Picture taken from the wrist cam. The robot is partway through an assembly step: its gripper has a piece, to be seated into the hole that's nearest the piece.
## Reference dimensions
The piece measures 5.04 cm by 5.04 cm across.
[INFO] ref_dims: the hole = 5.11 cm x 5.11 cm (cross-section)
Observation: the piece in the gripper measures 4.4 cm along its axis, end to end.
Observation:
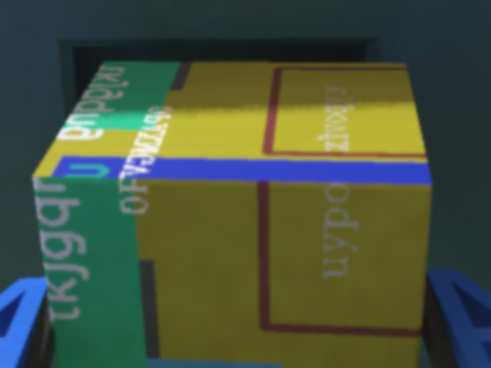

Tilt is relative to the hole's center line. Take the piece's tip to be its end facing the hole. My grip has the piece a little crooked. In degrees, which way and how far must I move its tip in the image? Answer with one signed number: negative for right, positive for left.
6°
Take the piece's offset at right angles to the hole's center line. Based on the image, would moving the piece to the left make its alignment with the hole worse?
No
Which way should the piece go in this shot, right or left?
It should go left.
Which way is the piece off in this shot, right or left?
It's off to the right.
